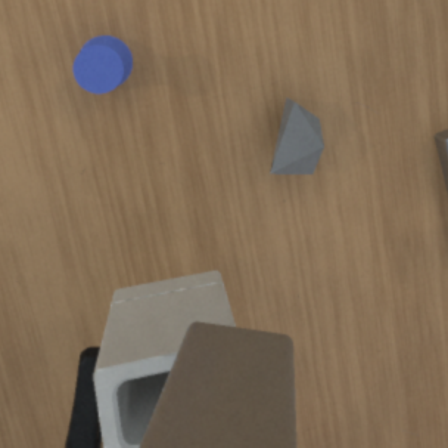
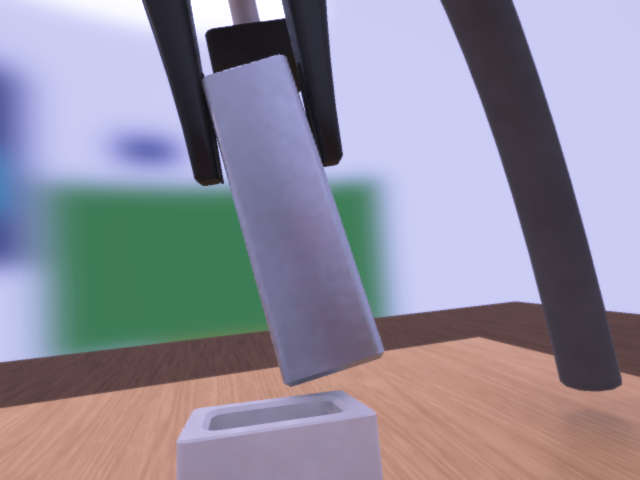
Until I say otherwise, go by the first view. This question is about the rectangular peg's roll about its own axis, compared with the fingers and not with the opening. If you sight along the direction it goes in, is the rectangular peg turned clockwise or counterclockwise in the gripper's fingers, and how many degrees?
Clockwise, 7.8 degrees
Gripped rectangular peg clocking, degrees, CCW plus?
-7.8°
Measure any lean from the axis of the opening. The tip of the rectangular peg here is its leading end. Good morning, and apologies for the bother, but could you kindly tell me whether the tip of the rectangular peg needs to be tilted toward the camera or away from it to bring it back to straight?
Toward
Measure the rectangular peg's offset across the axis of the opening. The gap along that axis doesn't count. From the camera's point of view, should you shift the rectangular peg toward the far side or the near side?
The far side
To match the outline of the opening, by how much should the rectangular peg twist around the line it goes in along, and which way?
Anticlockwise, 14.4°.
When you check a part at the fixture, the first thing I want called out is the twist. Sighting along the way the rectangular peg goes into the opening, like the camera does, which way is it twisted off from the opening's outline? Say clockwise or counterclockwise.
clockwise
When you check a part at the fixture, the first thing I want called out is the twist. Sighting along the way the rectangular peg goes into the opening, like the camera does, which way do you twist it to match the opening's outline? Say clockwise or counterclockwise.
counterclockwise
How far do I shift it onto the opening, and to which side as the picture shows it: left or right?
16.1 mm to the left
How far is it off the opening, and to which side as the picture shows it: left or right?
16.1 mm to the right
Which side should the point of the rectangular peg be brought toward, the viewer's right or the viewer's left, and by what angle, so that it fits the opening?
The viewer's left, 12.5°
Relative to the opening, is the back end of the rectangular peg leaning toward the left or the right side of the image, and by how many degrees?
Toward the left side, 12.5 degrees
